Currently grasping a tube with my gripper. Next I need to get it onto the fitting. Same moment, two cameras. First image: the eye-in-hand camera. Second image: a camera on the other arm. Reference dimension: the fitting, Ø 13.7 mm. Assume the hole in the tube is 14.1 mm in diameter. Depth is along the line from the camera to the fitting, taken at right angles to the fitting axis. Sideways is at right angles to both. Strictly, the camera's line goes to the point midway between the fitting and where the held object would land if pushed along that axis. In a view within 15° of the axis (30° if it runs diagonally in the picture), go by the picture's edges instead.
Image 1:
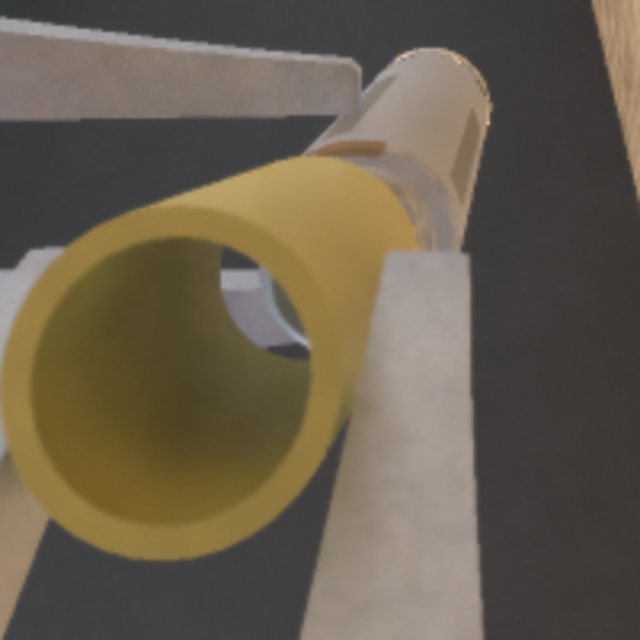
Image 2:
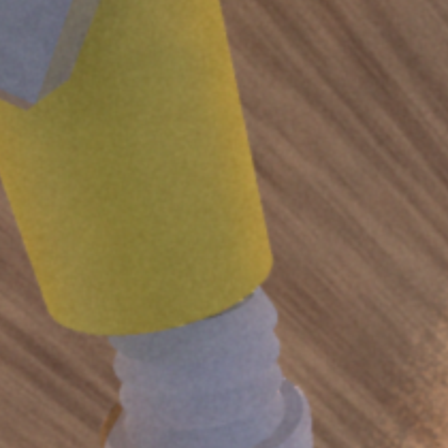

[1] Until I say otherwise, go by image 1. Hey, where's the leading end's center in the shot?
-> (310, 267)
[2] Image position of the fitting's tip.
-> (338, 278)
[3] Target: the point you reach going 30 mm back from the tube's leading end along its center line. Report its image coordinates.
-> (210, 347)
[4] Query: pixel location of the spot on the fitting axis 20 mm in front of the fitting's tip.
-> (294, 361)
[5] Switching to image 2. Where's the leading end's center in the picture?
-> (163, 280)
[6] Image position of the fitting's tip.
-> (190, 291)
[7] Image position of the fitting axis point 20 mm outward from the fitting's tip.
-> (156, 39)
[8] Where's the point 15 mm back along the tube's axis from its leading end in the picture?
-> (111, 92)
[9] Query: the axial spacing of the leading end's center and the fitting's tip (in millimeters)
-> 2 mm
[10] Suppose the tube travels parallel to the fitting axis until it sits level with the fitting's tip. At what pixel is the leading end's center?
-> (166, 301)
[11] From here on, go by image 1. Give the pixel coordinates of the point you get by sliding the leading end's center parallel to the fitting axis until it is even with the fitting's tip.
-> (314, 261)
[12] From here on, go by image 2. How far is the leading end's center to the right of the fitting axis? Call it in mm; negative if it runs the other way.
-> -2
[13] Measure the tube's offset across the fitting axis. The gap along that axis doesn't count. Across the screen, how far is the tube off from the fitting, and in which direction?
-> 2 mm to the left
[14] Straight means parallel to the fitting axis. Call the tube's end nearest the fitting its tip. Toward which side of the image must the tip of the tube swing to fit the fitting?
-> Left
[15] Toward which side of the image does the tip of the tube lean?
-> Right
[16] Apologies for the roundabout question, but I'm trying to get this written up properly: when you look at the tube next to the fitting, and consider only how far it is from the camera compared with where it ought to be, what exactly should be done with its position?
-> Move it farther from the camera
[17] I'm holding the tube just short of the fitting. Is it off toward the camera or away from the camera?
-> It's off toward the camera.
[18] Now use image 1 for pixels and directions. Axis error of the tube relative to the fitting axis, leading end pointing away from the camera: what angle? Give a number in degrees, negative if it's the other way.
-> 5
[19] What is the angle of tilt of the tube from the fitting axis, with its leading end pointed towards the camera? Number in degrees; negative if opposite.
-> -5
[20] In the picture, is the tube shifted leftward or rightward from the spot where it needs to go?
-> It's shifted leftward.
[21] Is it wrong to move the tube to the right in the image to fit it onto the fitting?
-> No
